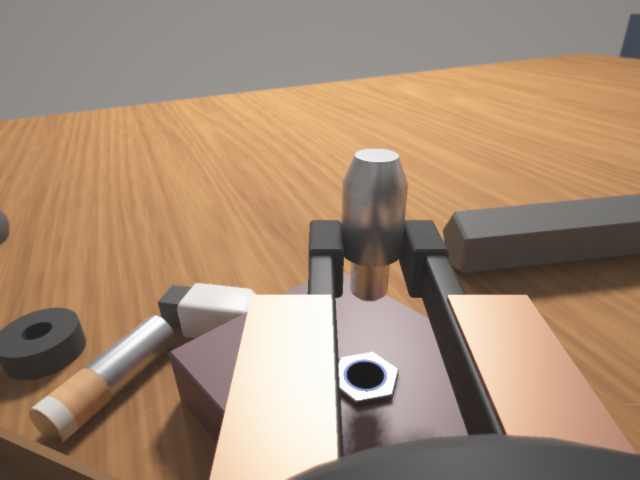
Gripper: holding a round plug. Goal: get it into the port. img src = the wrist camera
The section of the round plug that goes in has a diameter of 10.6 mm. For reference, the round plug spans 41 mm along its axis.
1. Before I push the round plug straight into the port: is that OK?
No. Swing the round plug's top 2° to the left, pivoting on its lower end. Shift the round plug 0.6 mm to the left and 10.0 mm nearer to the camera. Then push it straight in.
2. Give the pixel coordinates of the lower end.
(368, 294)
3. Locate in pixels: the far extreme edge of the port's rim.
(365, 361)
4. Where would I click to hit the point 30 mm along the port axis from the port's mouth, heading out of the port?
(366, 288)
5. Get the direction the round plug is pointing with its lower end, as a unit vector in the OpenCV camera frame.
[0.00, 0.88, 0.47]
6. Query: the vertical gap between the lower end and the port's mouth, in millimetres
21.3
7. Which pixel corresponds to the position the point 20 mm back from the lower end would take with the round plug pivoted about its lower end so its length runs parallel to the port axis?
(369, 231)
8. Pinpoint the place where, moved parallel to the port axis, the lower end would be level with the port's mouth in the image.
(367, 350)
